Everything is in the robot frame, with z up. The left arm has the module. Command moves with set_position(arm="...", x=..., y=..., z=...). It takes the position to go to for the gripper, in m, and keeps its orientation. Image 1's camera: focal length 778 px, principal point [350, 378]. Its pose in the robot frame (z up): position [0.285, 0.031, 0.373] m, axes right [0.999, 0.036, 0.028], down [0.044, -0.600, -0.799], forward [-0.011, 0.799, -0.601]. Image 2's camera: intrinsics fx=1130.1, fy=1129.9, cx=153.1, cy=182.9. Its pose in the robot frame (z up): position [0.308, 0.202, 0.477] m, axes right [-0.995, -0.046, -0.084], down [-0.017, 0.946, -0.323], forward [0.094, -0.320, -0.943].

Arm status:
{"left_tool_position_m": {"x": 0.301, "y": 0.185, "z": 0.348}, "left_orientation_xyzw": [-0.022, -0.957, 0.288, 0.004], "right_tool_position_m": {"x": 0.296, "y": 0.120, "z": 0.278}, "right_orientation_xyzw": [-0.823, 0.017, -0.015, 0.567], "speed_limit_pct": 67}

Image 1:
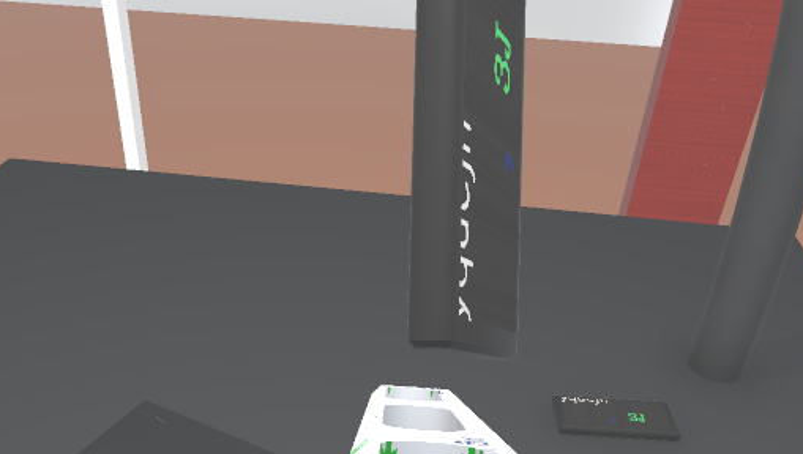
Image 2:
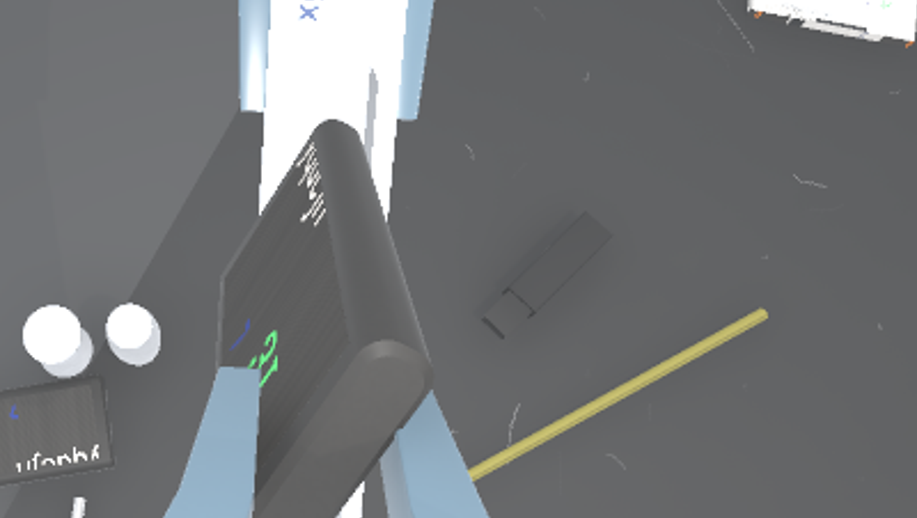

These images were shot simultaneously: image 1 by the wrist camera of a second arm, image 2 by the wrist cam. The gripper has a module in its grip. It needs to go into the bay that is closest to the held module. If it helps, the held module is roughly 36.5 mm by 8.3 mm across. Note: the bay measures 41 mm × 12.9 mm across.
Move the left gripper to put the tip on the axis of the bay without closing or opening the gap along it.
set_position(arm="left", x=0.293, y=0.181, z=0.351)
